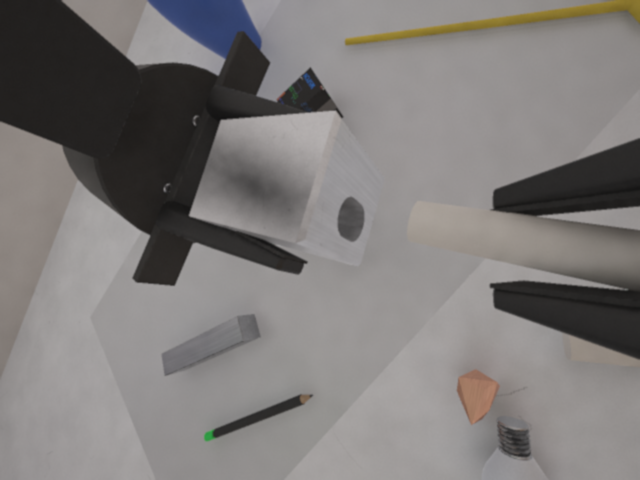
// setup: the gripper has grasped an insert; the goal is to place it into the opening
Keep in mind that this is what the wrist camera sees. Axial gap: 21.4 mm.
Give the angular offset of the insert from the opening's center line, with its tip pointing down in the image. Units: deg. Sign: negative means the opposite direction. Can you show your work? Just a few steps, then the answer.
Tip at [418, 222]
30 mm back along its center line: [559, 247]
If it were straight, that would be at [560, 243]
The difference has a component of 3.5 px down in the image
At about 4.79 px/mm, that's 3.5 / 4.79 = 0.7 mm
Its rear end leans asin(0.7 / 30) = 1° that way, so its tip points up in the image
Final answer: -1

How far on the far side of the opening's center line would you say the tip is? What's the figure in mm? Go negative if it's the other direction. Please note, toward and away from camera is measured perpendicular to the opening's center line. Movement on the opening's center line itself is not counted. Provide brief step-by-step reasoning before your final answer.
Tip at [418, 222], opening at [352, 220]
Gap along the axis ≈ 21.4 mm
Pushed straight in, it lands at [349, 211]
Its miss has a component of 3.6 px towards the camera
Scale that way ≈ 1.47 px/mm
Offset = 3.6 / 1.47 = 2.4 mm
Final answer: -2.4

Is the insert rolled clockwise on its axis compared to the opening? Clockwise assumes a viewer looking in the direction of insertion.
no

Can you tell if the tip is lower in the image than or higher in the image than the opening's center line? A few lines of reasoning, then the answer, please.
Tip at [418, 222], opening at [352, 220]
Gap along the axis ≈ 21.4 mm
Pushed straight in, it lands at [349, 211]
Its miss has a component of 7.8 px up in the image
Scale that way ≈ 3.14 px/mm
Offset = 7.8 / 3.14 = 2.5 mm
Final answer: higher

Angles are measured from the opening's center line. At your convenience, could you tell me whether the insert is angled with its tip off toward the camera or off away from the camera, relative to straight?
Away

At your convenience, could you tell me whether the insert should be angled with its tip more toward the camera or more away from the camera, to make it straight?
Toward
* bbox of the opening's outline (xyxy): [337, 196, 364, 241]
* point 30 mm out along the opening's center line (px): [451, 237]
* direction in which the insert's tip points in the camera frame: [-0.80, -0.23, 0.56]
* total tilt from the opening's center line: 2 degrees
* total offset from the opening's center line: 3.5 mm
